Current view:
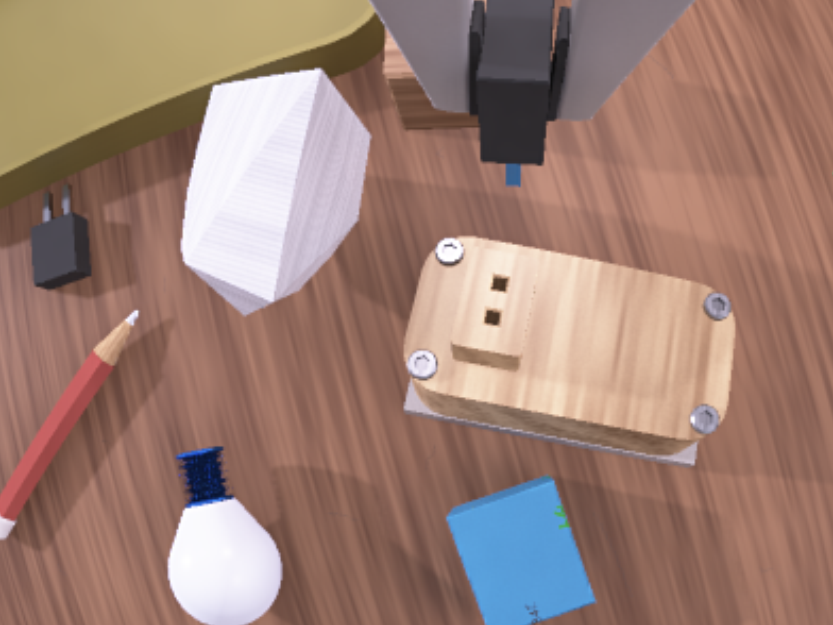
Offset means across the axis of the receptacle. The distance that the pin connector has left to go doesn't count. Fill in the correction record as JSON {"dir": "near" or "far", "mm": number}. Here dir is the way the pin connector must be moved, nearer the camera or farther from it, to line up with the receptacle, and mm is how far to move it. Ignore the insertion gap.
{"dir": "near", "mm": 7.8}
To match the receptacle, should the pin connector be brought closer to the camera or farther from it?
Closer
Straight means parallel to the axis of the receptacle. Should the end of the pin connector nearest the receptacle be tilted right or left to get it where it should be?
left
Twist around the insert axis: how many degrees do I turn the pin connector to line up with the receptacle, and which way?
7°, clockwise
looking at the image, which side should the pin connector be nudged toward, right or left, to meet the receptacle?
left
